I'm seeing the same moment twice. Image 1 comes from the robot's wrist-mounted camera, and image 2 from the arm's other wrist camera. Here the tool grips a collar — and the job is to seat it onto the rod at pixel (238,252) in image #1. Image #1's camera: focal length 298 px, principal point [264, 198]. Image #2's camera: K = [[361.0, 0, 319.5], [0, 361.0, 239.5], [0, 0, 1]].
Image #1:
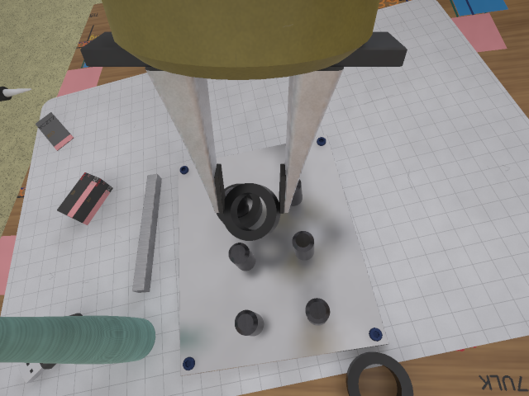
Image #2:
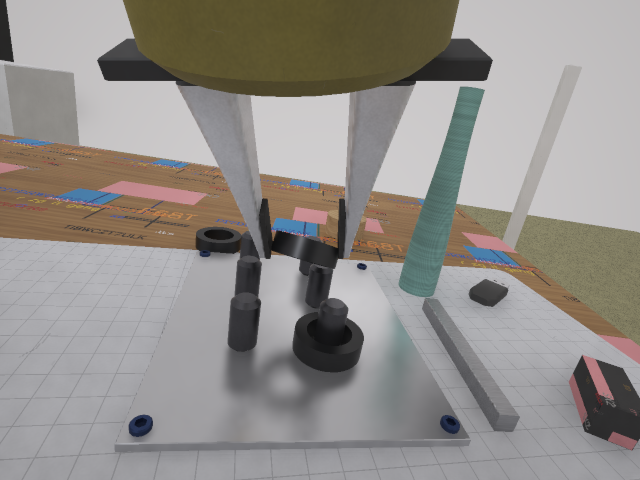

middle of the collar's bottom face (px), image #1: [254, 211]
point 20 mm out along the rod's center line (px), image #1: [228, 241]
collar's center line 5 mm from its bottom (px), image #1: [250, 211]
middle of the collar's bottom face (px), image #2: [302, 259]
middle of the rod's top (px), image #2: [322, 264]
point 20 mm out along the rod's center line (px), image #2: [328, 228]
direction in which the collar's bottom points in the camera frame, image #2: [-0.28, 0.96, -0.04]
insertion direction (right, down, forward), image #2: [-0.15, 0.92, 0.35]
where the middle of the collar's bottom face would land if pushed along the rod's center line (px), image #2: [299, 279]
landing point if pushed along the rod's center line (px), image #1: [257, 218]

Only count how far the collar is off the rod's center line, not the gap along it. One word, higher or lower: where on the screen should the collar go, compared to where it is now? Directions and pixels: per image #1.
lower

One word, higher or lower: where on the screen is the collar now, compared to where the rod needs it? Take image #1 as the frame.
higher

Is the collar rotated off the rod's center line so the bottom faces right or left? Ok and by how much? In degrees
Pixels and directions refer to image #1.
right, 8°

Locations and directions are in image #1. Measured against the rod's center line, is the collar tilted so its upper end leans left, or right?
left

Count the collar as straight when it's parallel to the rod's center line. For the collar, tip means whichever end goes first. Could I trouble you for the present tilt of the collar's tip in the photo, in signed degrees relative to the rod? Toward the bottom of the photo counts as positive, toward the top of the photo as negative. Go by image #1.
-23°

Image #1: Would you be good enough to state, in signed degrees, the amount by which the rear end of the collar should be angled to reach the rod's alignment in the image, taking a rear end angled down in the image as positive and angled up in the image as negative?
-23°
